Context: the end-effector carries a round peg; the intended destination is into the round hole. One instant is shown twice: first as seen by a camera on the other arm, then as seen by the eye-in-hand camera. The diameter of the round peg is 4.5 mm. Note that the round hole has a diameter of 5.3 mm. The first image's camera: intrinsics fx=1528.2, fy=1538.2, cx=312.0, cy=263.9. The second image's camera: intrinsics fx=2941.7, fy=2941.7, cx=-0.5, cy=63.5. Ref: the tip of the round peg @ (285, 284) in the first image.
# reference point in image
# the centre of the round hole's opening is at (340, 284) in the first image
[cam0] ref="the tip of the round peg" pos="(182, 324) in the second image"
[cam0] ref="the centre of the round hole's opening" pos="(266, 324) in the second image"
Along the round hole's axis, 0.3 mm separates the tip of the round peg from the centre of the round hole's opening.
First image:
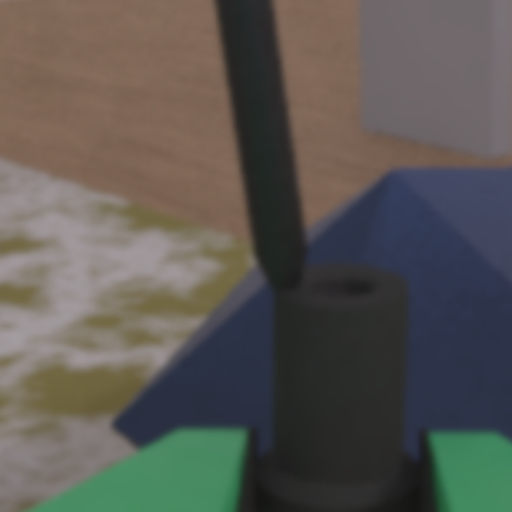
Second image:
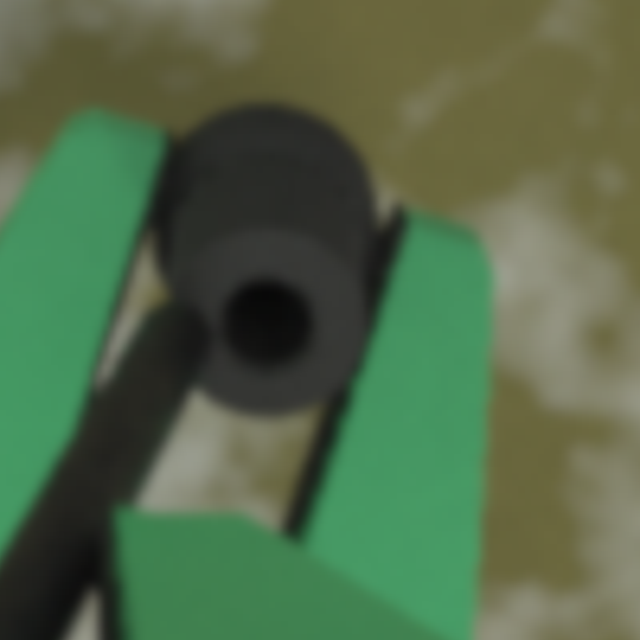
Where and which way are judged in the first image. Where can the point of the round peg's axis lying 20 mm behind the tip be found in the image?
(249, 40)
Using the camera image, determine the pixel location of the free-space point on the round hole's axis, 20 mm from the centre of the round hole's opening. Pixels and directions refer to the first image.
(345, 38)
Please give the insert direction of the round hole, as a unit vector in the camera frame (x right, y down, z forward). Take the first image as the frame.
[-0.01, 0.95, 0.31]
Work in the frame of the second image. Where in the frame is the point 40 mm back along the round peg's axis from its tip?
(25, 613)
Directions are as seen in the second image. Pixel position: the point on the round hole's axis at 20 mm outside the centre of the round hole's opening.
(268, 454)
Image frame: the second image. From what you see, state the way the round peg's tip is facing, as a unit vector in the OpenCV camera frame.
[0.23, -0.23, 0.95]
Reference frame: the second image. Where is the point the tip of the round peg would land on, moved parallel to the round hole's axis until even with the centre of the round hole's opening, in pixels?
(183, 322)
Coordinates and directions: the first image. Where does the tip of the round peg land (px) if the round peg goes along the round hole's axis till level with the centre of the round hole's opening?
(285, 288)
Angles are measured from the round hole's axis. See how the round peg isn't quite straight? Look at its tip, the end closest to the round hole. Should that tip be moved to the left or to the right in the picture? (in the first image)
Left
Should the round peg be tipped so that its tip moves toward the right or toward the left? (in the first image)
Its tip should move toward the left.
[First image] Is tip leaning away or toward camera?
away
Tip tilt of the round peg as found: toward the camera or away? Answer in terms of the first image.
As found, the tip is tilted 2° away from the camera.
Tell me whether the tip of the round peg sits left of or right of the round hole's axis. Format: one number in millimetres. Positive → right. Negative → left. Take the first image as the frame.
-4
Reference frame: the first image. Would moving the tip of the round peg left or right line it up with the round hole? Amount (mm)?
Right, 4 mm
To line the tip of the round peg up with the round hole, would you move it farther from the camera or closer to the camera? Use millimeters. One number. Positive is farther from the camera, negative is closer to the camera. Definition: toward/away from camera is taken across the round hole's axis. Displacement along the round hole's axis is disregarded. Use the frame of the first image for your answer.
+1
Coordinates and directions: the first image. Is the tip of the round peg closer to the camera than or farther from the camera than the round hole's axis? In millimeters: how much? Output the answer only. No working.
Closer, 1 mm
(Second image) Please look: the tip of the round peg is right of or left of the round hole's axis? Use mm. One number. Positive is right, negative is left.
-5
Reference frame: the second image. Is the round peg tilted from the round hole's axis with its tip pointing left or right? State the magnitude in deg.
Right, 8°
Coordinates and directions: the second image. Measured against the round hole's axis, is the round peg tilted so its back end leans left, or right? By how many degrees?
Left, 8°
